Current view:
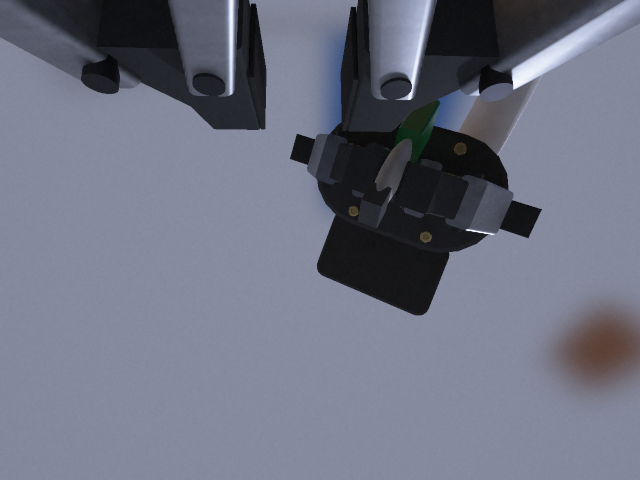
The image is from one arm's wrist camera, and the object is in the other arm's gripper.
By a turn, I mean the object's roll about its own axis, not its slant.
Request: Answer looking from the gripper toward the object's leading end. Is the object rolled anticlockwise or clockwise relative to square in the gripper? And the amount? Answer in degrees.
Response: 0°
